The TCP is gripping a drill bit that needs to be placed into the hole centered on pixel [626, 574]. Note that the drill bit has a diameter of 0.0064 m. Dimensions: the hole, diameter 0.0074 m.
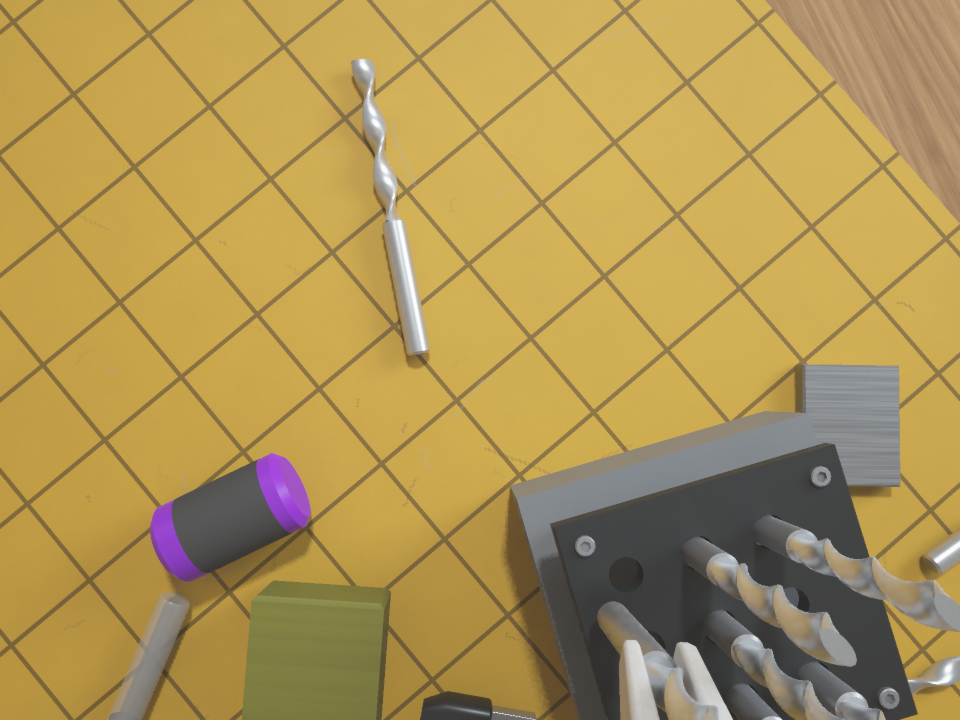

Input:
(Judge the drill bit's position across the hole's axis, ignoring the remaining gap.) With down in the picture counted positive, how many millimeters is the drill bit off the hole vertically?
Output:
6.8 mm

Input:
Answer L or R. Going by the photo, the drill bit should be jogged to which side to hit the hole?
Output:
R

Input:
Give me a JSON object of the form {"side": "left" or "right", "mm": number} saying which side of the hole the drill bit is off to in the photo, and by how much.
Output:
{"side": "left", "mm": 4.3}

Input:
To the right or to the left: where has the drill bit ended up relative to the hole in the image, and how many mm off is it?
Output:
To the left, 4.3 mm

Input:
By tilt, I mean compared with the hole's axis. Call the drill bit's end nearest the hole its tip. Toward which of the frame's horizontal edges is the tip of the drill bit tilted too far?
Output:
Toward the bottom edge
